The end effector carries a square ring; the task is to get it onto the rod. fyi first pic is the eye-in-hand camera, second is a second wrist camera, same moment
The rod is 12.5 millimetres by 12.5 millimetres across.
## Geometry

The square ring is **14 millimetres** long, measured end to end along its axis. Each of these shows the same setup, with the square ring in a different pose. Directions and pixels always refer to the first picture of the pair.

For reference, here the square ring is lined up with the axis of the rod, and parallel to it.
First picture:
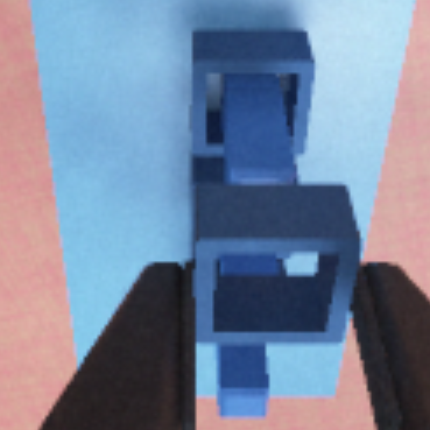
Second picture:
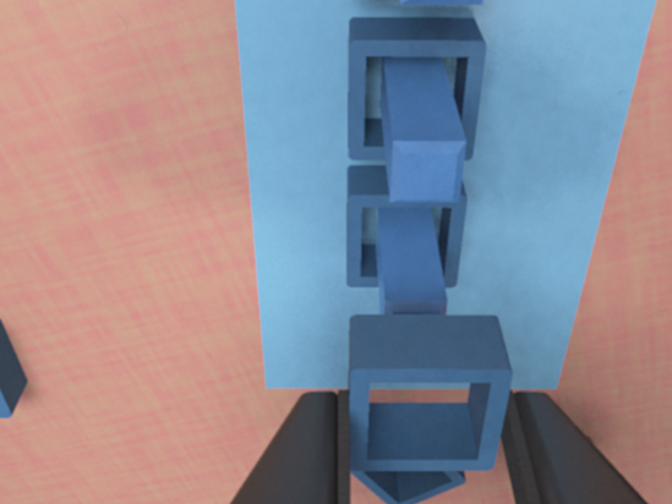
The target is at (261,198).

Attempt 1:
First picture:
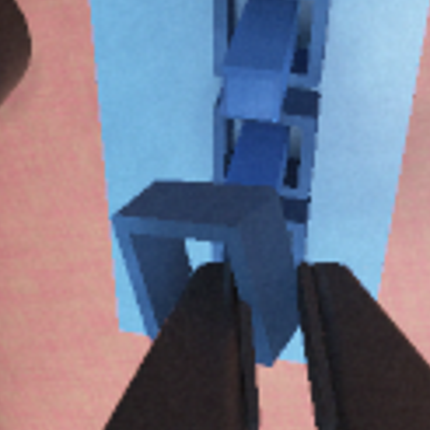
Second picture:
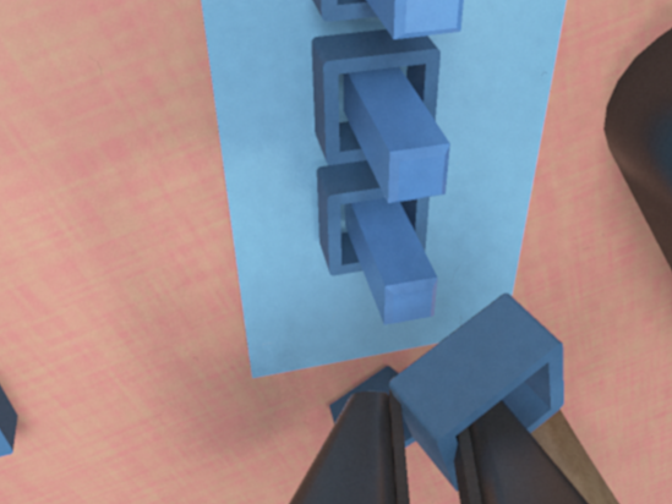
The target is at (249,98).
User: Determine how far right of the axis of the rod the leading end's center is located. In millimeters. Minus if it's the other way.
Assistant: 4

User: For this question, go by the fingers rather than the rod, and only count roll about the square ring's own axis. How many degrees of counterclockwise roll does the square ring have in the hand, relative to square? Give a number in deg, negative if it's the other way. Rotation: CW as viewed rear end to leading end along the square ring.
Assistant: 17

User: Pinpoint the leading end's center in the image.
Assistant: (228,246)

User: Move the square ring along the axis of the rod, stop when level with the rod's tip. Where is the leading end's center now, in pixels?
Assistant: (254,149)

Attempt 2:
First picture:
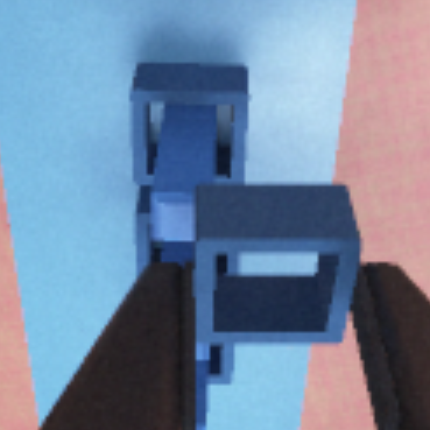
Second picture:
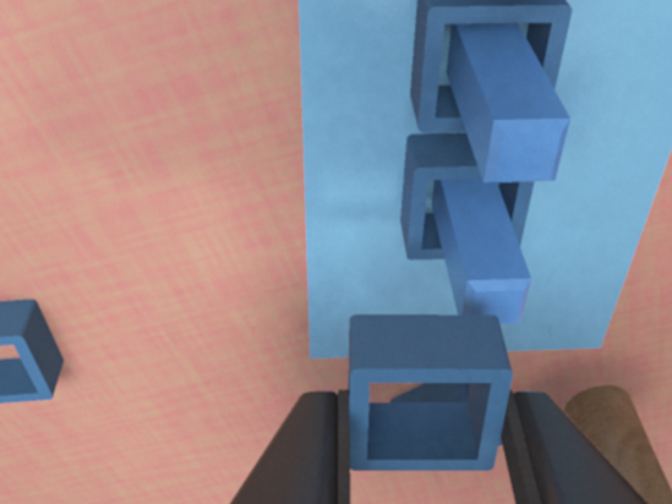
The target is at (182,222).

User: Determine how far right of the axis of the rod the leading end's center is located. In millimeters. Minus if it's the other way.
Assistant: 16

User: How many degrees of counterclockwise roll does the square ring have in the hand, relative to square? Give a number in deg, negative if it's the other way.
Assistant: 0

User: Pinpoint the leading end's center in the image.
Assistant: (266,236)

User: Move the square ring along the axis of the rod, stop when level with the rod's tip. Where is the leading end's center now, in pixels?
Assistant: (264,204)

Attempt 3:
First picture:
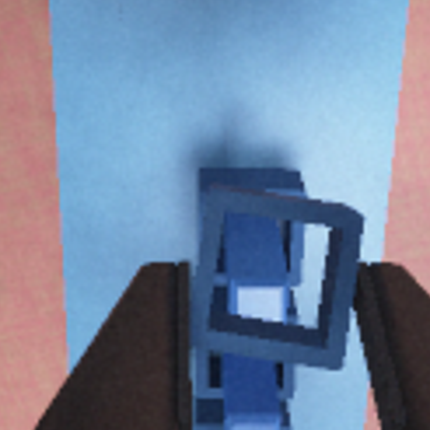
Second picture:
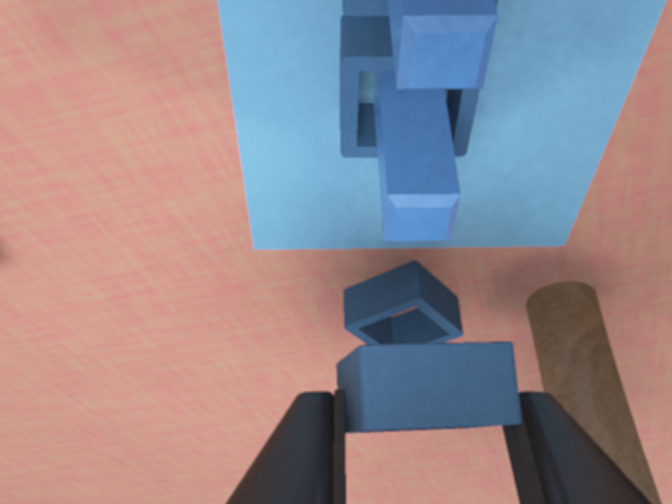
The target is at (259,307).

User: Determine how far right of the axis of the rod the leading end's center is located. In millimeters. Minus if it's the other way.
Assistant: 3

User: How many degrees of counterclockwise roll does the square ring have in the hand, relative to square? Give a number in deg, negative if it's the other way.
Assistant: -9

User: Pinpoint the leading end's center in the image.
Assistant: (269,264)

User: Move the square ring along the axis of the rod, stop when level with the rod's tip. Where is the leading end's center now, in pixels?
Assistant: (263,226)

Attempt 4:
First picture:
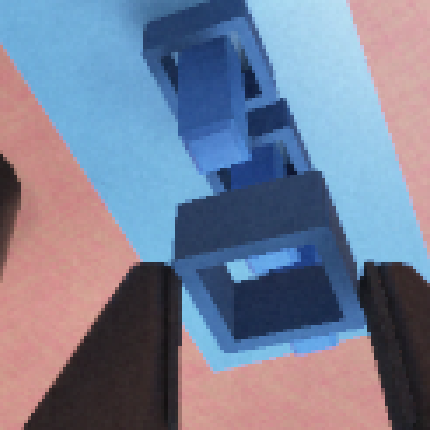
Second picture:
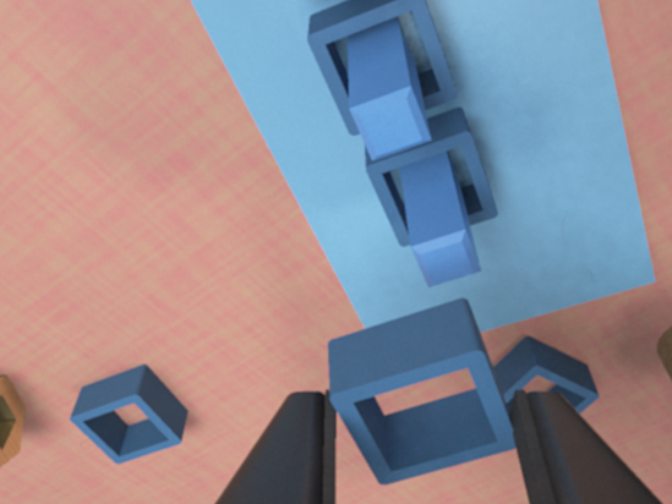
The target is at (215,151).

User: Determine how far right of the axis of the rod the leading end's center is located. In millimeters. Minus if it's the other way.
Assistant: 9

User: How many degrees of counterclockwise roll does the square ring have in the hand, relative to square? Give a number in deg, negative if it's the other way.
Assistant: 21

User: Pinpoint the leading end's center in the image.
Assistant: (268,236)

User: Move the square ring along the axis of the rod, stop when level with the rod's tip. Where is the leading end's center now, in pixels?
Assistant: (256,140)

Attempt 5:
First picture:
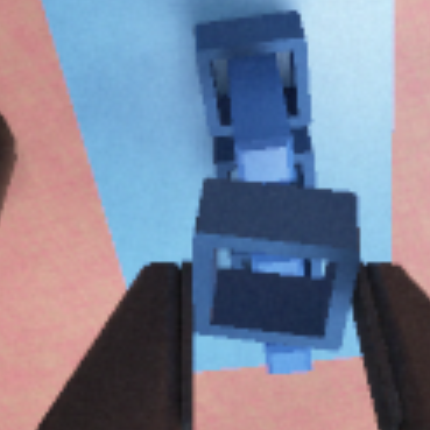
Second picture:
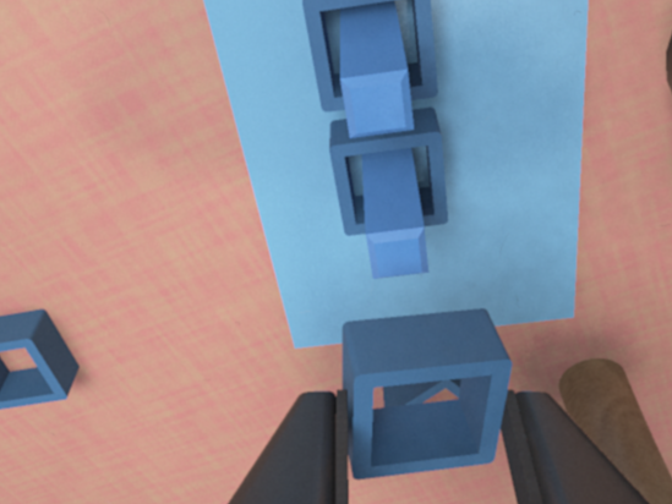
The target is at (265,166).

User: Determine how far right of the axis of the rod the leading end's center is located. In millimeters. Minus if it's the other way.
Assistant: 0

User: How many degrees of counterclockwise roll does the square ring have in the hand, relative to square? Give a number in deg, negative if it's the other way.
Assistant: 0

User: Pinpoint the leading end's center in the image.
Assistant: (274,236)

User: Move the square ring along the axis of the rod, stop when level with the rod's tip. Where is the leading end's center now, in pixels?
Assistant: (262,145)
